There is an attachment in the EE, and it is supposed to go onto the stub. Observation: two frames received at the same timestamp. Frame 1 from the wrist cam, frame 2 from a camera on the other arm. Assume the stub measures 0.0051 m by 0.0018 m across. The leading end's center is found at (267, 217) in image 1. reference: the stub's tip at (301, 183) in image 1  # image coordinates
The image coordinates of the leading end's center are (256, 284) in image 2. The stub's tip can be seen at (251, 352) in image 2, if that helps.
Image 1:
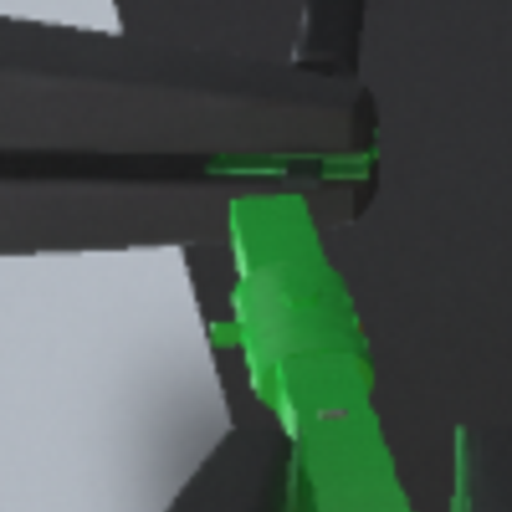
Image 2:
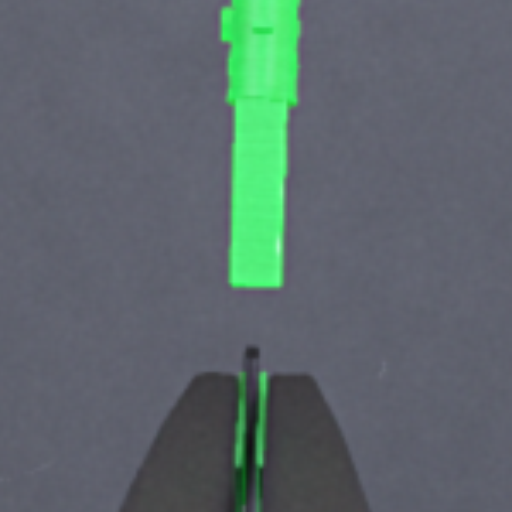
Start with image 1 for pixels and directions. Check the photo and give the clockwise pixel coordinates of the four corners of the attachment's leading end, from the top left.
(229, 198), (302, 192), (303, 236), (232, 241)

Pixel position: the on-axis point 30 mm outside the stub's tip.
(283, 276)

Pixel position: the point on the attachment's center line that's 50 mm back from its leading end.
(326, 416)

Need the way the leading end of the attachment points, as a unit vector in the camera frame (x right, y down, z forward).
[-0.21, -0.29, 0.93]

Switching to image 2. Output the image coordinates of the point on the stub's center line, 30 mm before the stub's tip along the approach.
(250, 120)

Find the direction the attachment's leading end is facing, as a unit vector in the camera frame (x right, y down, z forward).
[-0.03, 0.99, -0.11]

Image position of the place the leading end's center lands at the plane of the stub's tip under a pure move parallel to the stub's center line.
(256, 362)

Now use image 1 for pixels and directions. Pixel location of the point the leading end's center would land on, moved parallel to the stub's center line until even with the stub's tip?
(273, 188)

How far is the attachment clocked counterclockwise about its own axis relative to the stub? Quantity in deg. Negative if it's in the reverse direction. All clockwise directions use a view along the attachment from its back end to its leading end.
0

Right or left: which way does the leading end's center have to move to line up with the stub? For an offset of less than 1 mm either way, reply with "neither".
Right

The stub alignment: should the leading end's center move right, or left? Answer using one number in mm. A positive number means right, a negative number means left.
3.4

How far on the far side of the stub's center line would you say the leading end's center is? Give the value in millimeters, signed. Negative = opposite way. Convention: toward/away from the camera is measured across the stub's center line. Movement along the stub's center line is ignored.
1.5

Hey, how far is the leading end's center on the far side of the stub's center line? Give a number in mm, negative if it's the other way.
1.5
